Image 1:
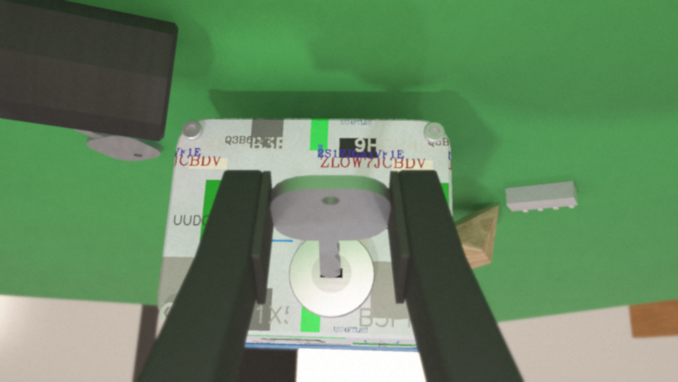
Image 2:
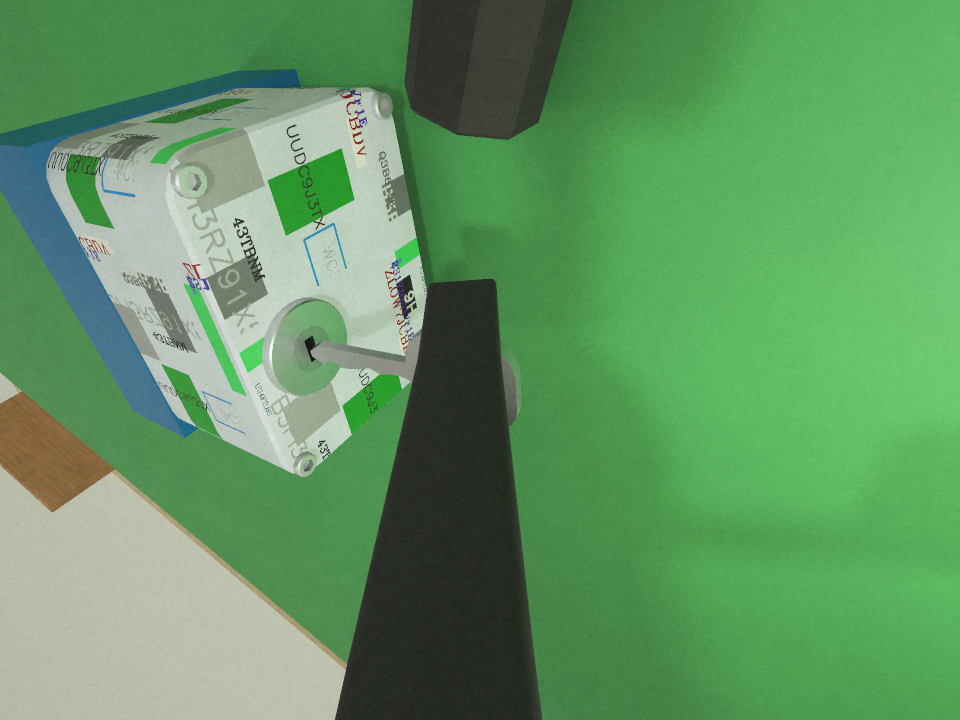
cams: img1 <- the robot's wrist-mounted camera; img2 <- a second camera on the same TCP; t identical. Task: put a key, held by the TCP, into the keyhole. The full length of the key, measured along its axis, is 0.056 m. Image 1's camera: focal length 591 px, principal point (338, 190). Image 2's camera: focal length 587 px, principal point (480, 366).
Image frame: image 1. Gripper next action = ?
Swing the key's tail end 4° left and 11° toward the bottom of the picture, pivoting on its tip. Twist it 3° clockwise, as seen from its tail end. Shift the key 0.6 mm toward the top of the picture. Then guide it straight in.
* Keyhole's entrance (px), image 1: (331, 272)
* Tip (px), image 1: (330, 274)
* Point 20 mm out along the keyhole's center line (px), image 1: (326, 260)
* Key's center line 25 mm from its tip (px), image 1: (330, 240)
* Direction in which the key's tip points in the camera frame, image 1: [-0.01, 0.48, 0.88]
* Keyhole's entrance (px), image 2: (311, 348)
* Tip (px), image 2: (313, 350)
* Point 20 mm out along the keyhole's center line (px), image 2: (368, 366)
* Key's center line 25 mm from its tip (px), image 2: (399, 367)
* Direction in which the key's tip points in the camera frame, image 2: [-0.93, -0.17, 0.33]
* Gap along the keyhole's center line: 1.4 mm
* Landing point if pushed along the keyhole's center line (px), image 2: (310, 349)
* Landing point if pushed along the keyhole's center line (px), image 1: (331, 275)
